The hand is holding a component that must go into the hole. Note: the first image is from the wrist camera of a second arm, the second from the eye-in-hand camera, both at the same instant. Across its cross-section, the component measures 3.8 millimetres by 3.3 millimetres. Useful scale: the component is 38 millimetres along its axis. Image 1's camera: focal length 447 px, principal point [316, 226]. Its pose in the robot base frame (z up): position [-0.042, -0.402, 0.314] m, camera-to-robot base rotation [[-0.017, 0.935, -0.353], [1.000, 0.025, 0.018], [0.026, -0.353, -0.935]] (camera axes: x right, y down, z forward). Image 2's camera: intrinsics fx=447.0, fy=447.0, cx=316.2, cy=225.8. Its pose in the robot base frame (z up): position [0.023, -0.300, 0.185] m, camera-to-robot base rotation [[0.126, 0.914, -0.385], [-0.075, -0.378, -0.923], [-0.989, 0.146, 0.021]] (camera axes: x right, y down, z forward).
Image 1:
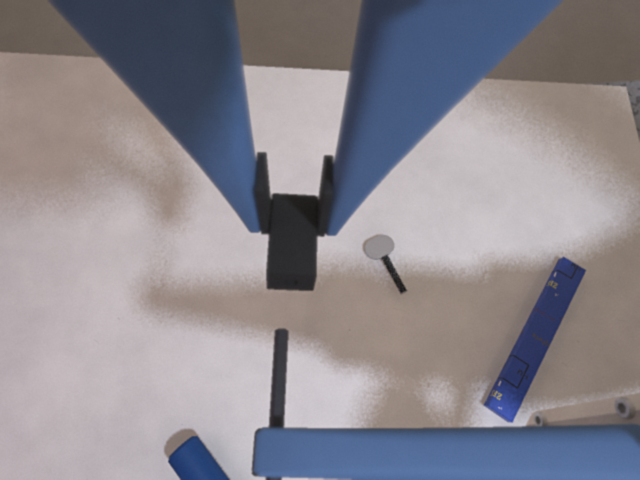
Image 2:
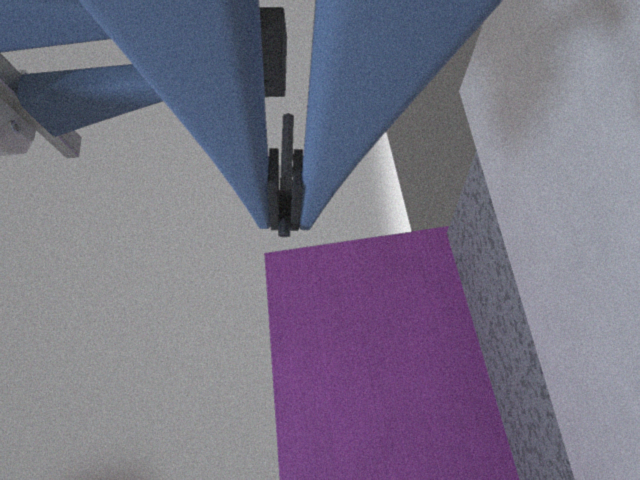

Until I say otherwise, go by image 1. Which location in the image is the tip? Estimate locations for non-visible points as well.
[281, 329]

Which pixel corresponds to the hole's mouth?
[290, 282]

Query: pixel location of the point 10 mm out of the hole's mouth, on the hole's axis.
[289, 319]

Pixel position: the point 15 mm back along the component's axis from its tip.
[278, 388]

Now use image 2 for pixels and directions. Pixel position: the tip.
[288, 116]

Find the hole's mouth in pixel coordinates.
[263, 83]

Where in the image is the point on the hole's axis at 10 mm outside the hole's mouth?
[261, 110]

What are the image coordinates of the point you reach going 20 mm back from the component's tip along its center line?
[286, 176]

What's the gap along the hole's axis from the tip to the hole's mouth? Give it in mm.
10.8 mm

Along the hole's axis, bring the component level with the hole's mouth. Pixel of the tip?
[289, 86]

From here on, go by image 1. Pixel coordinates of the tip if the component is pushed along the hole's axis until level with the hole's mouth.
[283, 291]

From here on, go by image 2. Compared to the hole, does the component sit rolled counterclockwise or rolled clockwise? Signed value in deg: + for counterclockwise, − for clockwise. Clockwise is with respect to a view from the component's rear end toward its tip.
-5

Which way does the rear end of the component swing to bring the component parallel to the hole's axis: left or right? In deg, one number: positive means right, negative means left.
0

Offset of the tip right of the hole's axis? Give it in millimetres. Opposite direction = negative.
7.8

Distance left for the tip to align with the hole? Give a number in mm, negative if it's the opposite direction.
7.8

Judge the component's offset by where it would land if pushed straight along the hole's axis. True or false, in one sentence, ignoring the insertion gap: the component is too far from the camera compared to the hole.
True, it is too far from the camera.

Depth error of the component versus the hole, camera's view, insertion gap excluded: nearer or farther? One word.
farther
